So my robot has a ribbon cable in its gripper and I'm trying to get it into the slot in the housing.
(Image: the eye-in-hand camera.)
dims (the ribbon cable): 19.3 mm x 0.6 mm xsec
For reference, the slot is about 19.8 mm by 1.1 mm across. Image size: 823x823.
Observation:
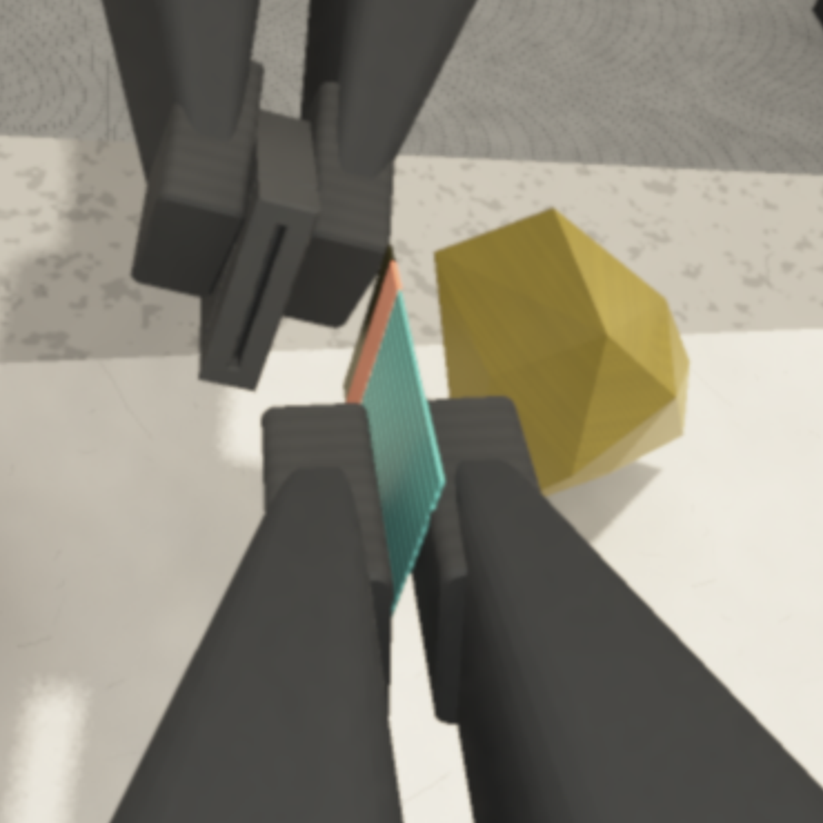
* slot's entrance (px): (257, 300)
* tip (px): (366, 317)
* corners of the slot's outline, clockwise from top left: (277, 225), (287, 228), (238, 369), (229, 367)
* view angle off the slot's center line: 32.5°
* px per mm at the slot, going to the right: 8.8
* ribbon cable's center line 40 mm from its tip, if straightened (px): (406, 561)
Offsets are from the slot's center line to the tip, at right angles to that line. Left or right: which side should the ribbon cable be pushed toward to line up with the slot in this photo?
left
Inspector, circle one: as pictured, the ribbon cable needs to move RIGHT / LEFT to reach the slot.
Left
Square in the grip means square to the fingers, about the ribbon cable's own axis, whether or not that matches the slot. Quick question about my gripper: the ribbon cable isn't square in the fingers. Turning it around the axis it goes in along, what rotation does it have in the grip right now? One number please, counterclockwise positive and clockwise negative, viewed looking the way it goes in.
-15.2°
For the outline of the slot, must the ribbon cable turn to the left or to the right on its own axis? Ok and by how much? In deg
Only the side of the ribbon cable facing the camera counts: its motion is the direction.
right, 3.0°
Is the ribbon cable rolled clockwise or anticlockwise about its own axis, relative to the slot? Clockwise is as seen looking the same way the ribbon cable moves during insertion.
anticlockwise
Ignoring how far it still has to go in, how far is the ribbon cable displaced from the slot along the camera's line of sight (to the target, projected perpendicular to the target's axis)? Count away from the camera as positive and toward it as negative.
+3.2 mm
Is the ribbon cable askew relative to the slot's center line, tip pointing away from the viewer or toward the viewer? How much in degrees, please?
away, 2.1°
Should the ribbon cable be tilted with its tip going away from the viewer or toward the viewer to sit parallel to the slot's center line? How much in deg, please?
toward, 2.1°
